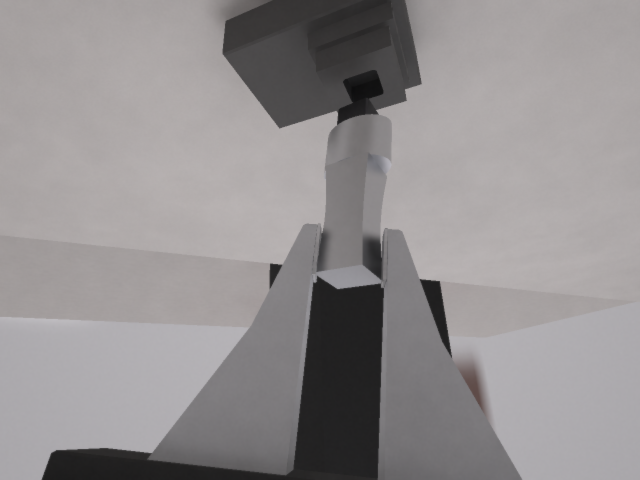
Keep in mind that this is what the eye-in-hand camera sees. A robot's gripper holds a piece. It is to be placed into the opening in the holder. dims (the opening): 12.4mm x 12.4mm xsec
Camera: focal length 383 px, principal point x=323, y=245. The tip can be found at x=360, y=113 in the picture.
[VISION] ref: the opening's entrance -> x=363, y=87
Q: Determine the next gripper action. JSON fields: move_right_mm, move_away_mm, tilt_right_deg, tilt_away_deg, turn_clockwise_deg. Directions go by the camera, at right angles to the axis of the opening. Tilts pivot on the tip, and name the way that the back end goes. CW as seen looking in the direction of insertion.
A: {"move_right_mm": 2.0, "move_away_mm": 5.2, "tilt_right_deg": 7, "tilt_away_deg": 4, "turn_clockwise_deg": 11}
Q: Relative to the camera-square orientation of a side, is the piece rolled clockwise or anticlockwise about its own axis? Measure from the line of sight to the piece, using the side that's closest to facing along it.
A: Anticlockwise
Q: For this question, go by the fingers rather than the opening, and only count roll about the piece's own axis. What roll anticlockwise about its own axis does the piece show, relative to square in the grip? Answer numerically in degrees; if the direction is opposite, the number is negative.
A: +30.9
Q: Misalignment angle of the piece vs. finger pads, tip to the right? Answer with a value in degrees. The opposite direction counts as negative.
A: 0.0
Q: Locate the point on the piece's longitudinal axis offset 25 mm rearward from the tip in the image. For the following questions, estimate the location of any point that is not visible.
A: x=356, y=174
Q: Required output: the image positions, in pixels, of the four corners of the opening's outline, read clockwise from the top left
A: x=341, y=80, x=376, y=68, x=384, y=93, x=352, y=103
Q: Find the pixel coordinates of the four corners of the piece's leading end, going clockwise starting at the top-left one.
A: x=338, y=108, x=367, y=96, x=381, y=118, x=354, y=129
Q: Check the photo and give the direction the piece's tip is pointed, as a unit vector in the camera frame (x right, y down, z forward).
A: [0.09, -0.89, 0.44]
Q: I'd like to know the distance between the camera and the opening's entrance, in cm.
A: 15.1 cm
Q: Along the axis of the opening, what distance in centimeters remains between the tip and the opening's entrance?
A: 1.67 cm
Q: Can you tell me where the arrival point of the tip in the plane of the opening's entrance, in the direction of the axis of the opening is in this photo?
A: x=357, y=76
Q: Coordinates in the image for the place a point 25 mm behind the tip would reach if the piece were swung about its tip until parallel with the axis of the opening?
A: x=366, y=177
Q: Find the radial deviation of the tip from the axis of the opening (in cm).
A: 0.56
